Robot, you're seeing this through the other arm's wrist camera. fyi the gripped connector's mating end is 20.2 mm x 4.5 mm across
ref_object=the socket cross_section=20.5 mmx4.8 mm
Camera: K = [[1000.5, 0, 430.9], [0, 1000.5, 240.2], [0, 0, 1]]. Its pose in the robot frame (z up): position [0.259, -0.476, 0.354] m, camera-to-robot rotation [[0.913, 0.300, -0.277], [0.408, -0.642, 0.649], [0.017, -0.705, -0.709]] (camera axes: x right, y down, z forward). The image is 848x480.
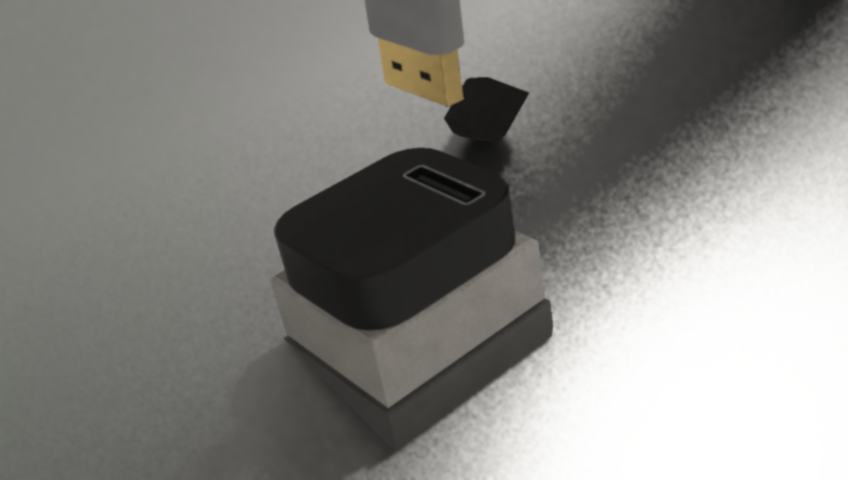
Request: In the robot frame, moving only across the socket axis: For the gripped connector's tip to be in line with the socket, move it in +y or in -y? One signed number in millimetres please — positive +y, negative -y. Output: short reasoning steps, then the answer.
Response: Move right ≈ 0.6 mm, along [0.85, 0.50, 0.16]
Move away from the camera ≈ -0.8 mm, along [-0.47, 0.86, -0.22]
y: 0.6 × 0.5 + -0.8 × 0.86 = -0.4 mm
=> -0.4
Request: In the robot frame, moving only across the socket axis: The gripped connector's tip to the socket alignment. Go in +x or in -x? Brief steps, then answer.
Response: Move right ≈ 0.6 mm, along [0.85, 0.50, 0.16]
Move away from the camera ≈ -0.8 mm, along [-0.47, 0.86, -0.22]
x: 0.6 × 0.85 + -0.8 × -0.47 = 0.9 mm
=> +x
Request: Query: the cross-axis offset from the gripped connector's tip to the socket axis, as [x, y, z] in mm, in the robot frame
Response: [0.9, -0.4, 0.3]
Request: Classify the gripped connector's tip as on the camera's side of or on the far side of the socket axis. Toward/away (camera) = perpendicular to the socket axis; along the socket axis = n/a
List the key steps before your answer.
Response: Tip at (423, 91), socket at (443, 184)
Gap along the axis ≈ 21.5 mm
Pushed straight in, it lands at (439, 182)
Its miss has a component of 1.9 px away from the camera
Scale that way ≈ 2.34 px/mm
Offset = 1.9 / 2.34 = 0.8 mm
=> Far side
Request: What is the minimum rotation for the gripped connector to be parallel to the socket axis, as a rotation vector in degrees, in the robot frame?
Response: [2, -1, 1]
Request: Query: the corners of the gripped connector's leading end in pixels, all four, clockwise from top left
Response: (383, 83), (400, 76), (464, 99), (447, 107)
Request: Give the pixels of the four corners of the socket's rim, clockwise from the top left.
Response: (404, 175), (420, 166), (483, 193), (466, 203)
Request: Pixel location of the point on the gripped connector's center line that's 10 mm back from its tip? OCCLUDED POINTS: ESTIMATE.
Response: (416, 44)
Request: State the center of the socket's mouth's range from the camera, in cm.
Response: 21.3 cm
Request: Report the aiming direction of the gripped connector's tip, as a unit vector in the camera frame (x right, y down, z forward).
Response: [0.12, 0.84, 0.53]
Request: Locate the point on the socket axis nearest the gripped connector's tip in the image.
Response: (426, 92)
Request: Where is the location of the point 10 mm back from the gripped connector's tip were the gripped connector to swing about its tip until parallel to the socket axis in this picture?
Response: (414, 45)
